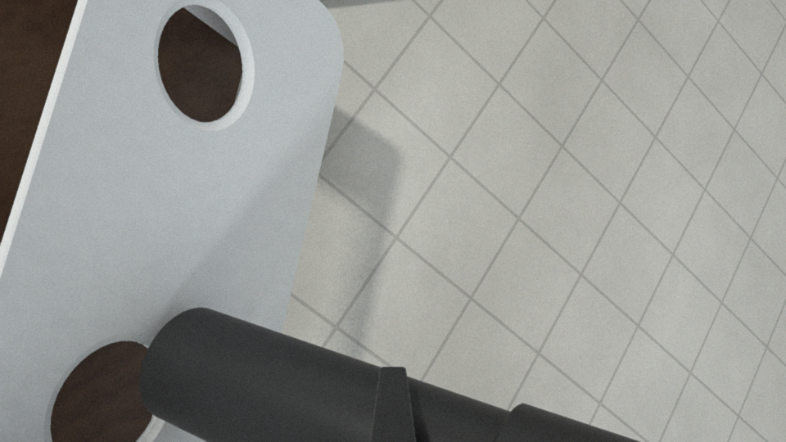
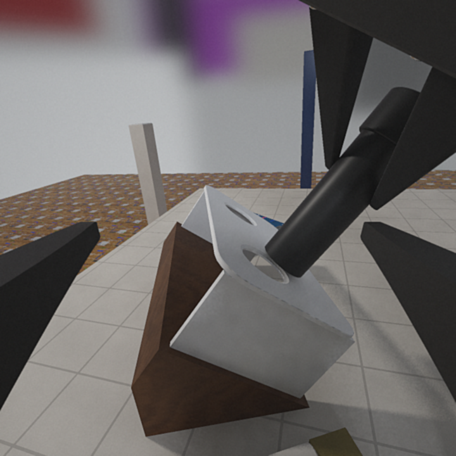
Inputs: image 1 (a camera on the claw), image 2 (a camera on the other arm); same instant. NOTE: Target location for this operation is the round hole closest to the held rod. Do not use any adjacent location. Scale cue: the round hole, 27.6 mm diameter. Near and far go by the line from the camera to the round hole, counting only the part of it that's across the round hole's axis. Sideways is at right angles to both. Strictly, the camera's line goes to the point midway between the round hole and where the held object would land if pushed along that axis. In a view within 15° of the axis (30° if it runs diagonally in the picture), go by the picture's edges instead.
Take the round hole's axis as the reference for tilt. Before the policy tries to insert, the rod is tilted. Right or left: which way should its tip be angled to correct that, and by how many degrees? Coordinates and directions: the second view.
Right, 3 degrees

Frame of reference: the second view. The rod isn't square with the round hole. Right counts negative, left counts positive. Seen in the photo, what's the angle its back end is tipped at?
-3°

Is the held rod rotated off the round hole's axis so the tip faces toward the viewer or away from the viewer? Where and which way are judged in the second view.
away

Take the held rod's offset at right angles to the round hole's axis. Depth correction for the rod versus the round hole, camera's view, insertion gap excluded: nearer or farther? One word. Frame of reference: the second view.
nearer

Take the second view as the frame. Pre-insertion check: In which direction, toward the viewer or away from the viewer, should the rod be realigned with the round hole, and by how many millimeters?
Toward the viewer, 16.1 mm

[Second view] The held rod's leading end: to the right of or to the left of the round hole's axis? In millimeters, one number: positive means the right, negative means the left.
7.1

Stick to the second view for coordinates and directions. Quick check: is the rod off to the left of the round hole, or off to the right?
It's off to the right.

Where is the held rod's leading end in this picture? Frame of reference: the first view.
[188, 362]

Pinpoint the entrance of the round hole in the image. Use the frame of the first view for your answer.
[116, 404]

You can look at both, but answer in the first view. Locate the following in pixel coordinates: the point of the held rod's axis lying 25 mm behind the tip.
[267, 395]

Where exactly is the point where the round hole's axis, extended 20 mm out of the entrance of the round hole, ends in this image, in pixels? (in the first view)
[179, 429]

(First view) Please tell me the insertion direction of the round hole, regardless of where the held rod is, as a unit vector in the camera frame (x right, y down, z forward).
[-0.87, -0.10, 0.48]

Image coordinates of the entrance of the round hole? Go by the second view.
[264, 262]

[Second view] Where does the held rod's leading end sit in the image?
[283, 260]

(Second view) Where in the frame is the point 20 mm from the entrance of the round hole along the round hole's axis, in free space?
[287, 233]

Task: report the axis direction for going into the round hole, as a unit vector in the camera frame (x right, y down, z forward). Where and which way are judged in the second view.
[-0.56, 0.79, 0.25]

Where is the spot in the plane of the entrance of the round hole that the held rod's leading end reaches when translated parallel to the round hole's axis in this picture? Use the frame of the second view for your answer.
[279, 265]

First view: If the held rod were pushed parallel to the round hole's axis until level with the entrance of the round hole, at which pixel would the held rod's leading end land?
[178, 359]
